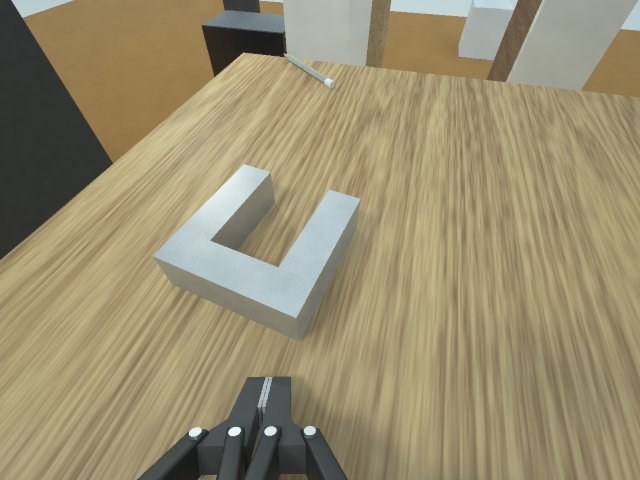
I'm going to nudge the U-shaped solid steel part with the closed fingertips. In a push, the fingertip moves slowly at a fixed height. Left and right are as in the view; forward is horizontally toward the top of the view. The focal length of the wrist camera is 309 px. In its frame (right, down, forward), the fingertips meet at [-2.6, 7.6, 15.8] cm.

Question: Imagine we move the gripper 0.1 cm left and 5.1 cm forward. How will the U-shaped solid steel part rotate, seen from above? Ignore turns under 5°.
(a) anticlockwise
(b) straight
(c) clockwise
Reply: a

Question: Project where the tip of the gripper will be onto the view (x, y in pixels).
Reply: [277, 298]

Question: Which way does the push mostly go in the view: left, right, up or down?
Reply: up

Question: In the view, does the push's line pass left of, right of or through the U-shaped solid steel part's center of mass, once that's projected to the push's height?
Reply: Right of it

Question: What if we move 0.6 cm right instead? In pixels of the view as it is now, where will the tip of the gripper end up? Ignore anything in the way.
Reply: [281, 387]

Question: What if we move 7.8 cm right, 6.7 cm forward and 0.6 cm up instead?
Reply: [401, 272]
